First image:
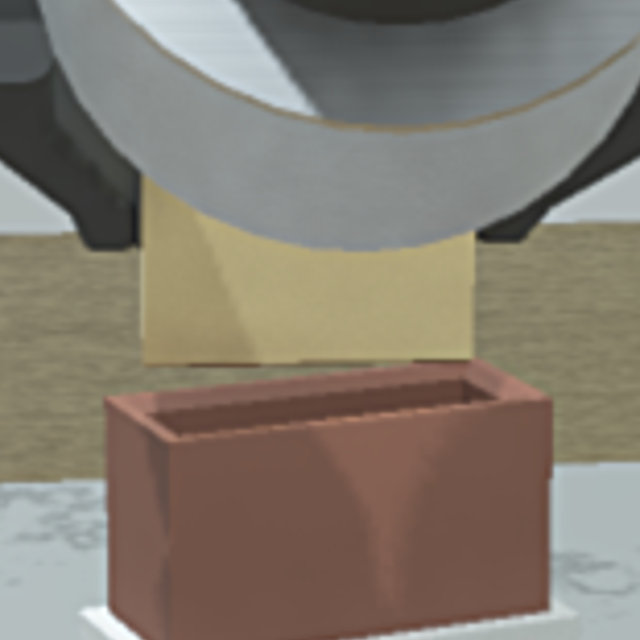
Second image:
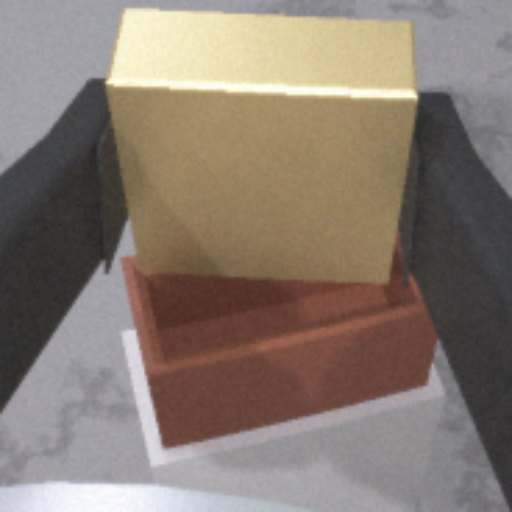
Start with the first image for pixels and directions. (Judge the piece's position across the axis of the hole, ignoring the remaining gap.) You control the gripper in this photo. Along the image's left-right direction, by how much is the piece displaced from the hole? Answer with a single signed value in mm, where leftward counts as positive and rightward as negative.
+3.3 mm

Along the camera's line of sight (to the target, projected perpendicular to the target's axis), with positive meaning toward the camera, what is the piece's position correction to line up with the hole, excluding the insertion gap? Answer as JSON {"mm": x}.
{"mm": 4.9}

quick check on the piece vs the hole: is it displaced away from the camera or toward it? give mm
away from the camera, 4.9 mm

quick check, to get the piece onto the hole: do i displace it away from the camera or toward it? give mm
toward the camera, 4.9 mm

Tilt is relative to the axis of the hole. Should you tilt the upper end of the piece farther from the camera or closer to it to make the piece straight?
farther
